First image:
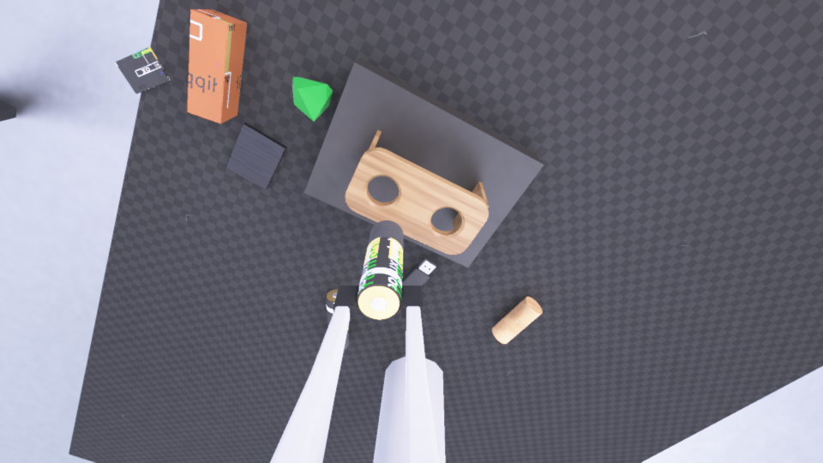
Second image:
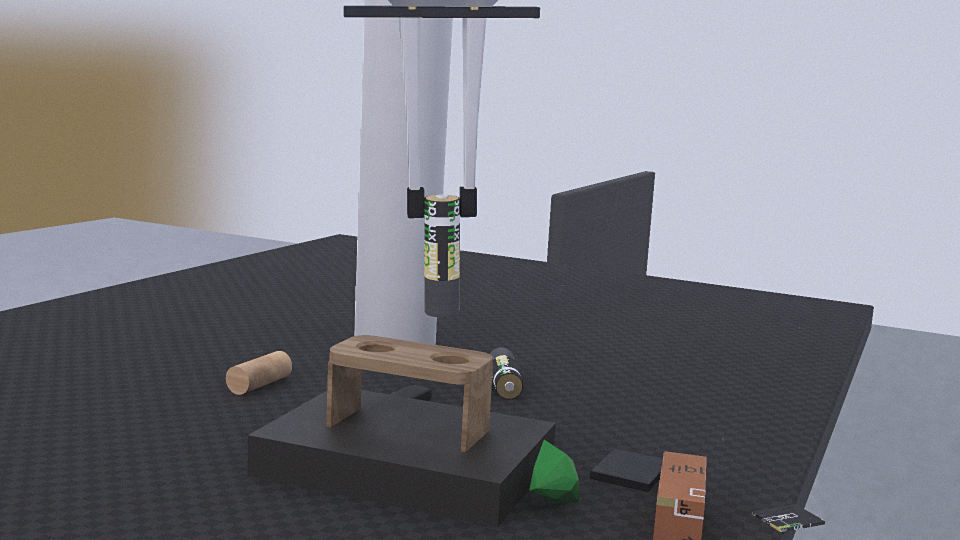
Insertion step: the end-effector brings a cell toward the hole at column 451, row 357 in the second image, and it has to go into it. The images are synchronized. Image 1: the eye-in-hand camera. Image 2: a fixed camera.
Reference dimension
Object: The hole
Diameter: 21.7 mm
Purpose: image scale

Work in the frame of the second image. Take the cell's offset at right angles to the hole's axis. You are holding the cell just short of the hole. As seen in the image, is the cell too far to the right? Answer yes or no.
No
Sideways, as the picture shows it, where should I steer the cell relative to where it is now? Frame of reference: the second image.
Further right
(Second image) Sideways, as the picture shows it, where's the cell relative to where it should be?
Too far left
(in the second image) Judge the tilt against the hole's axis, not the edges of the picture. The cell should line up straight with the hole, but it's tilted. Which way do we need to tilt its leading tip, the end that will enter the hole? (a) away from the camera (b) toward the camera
b
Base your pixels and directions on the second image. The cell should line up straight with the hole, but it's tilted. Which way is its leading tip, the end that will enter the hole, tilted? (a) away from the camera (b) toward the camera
a
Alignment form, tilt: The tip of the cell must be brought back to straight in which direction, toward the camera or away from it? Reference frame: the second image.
The tip must be brought back 4.8° toward the camera.
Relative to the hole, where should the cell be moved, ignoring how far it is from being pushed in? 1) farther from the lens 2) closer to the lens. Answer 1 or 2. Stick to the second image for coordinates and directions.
2
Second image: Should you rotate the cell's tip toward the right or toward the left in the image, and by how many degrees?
Toward the left, 2.7°
